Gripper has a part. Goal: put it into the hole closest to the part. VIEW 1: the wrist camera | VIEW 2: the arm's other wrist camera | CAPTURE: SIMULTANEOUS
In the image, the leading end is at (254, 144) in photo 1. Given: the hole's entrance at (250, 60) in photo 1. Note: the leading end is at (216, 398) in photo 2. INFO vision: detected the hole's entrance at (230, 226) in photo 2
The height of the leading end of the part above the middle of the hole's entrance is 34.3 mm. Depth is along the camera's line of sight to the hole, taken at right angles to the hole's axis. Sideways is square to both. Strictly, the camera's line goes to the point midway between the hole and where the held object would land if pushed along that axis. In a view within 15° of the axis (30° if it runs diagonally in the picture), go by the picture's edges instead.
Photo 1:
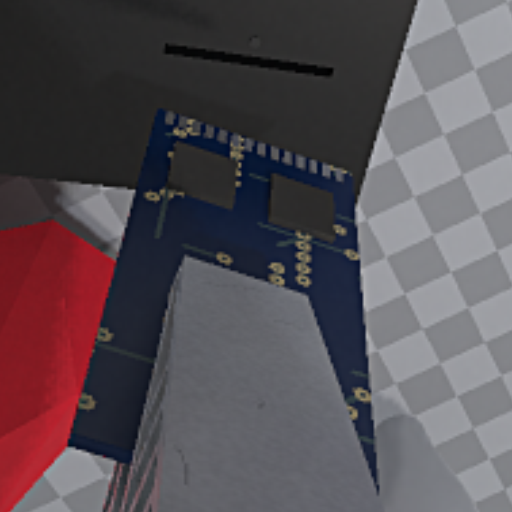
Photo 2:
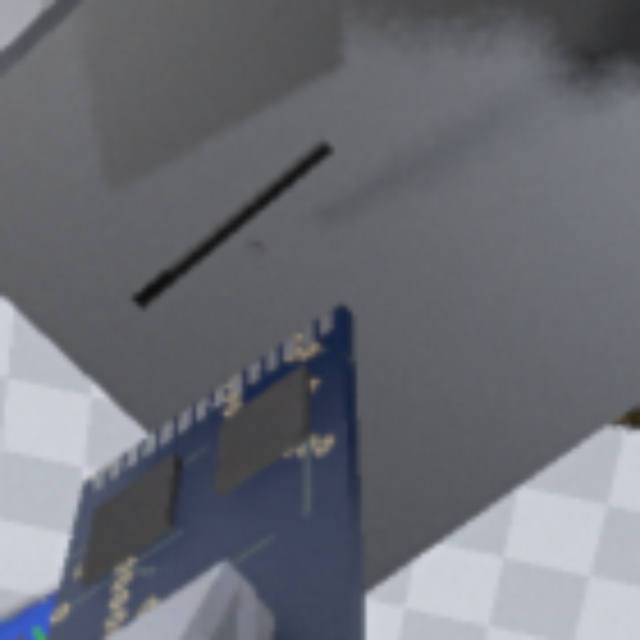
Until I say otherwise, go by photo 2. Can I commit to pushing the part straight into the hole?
No. Swing the part's rear end 7° left and 8° to the far side, pivoting on its leading end. Twist it 7° counterclockwise, as seen from its rear end. Shift the part 5 mm left and 2 mm to the far side. Then push it straight in.
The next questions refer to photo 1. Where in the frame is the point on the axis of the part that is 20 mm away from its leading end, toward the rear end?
(248, 216)
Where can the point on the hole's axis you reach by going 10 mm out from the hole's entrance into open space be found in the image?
(257, 88)
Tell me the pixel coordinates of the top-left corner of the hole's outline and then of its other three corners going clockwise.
(165, 43), (334, 68), (331, 77), (163, 53)
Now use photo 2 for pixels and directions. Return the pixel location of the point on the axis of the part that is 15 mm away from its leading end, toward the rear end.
(207, 481)
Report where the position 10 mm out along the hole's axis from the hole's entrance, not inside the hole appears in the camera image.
(211, 270)
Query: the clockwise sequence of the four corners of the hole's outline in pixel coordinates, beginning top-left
(130, 298), (322, 137), (335, 150), (142, 309)
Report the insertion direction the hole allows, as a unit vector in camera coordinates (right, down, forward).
[0.15, -0.37, 0.92]
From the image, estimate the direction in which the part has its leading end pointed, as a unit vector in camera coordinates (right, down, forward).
[0.00, -0.29, 0.96]
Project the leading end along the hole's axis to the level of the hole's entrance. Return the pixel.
(281, 226)
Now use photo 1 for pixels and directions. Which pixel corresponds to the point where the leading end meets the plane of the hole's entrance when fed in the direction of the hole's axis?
(230, 38)
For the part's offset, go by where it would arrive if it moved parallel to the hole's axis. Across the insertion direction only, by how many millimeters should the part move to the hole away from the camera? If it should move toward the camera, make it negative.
+5 mm
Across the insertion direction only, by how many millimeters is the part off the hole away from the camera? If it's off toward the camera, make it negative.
-5 mm
